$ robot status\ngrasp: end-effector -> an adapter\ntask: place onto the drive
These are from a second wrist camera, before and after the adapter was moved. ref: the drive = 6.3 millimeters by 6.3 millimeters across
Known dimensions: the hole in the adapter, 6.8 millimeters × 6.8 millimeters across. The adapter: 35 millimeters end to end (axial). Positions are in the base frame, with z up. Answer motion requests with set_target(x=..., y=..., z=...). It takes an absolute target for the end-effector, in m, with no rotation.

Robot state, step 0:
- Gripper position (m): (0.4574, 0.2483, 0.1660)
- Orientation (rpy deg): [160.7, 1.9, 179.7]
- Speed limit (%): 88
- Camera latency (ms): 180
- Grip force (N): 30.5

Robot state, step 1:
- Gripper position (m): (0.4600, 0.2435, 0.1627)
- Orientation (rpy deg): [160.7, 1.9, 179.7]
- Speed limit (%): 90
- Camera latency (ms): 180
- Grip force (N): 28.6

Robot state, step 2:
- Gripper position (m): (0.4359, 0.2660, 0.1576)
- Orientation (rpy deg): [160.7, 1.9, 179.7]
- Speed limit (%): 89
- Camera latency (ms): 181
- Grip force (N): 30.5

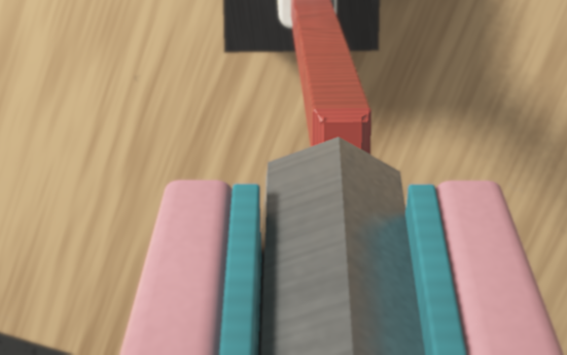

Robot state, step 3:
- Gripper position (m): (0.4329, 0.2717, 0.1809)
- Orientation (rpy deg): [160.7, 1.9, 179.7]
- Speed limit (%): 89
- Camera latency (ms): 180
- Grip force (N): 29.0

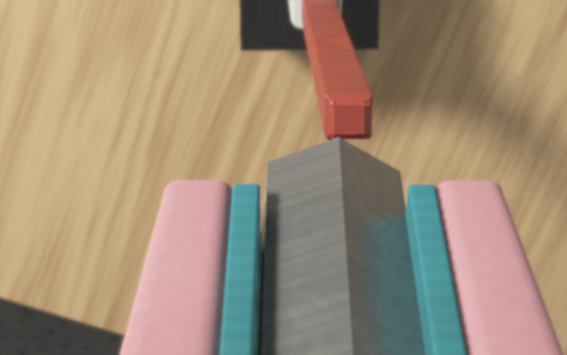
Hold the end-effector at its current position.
set_target(x=0.4329, y=0.2717, z=0.1809)
